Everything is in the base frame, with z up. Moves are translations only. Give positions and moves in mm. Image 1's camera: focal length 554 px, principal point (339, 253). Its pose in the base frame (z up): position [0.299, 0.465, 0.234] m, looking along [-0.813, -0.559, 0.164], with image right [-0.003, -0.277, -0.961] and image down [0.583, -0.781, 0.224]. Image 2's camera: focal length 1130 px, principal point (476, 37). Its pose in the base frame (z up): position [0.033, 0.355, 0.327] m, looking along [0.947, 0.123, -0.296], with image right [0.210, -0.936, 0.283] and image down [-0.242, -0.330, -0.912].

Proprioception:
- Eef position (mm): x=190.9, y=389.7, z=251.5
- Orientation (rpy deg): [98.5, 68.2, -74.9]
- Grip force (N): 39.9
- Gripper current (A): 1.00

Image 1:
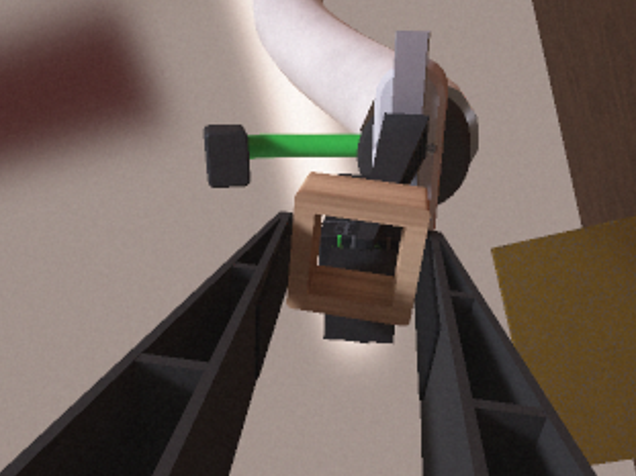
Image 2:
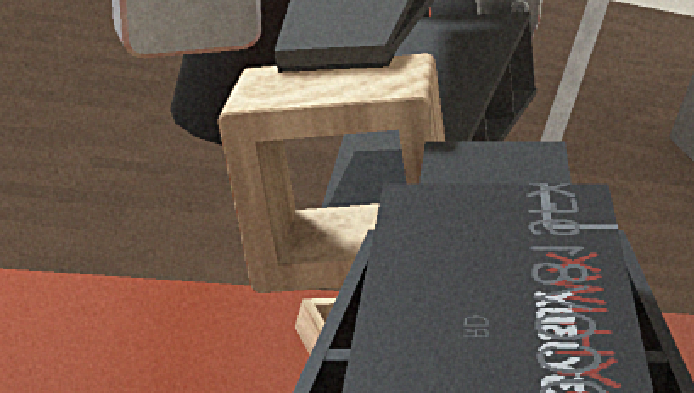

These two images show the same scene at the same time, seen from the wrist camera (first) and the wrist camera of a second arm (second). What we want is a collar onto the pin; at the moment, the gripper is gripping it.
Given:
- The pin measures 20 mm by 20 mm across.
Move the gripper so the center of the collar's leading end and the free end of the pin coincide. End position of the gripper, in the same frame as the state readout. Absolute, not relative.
x=194.8, y=367.8, z=257.7
